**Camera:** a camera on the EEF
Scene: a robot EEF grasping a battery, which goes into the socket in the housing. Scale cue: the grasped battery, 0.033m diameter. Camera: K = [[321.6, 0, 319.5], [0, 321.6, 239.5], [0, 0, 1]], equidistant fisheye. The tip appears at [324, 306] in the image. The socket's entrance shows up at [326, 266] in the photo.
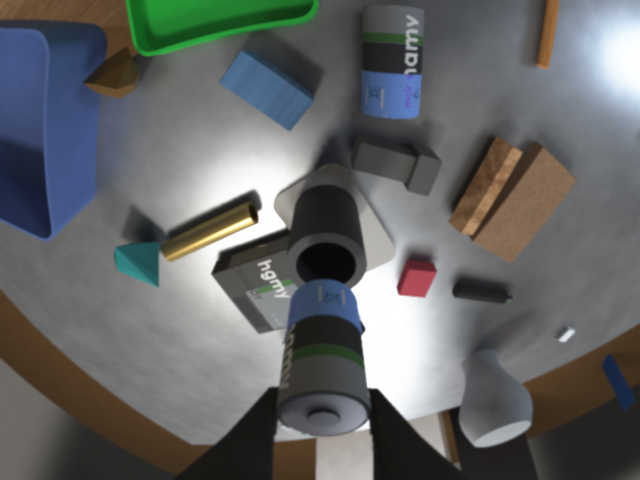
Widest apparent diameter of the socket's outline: 60 px
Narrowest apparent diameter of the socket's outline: 46 px
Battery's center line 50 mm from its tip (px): [323, 392]
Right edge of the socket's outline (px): [356, 266]
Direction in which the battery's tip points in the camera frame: [0.01, -0.48, 0.88]
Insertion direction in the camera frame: [0.01, -0.57, 0.82]
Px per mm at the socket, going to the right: 1.8
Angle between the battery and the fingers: 6°
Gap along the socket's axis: 29.2 mm
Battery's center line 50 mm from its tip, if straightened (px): [323, 399]
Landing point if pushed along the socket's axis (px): [324, 268]
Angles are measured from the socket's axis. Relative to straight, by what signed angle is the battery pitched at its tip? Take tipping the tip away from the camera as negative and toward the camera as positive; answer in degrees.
-6°
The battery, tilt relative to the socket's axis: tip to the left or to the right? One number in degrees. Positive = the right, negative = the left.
0
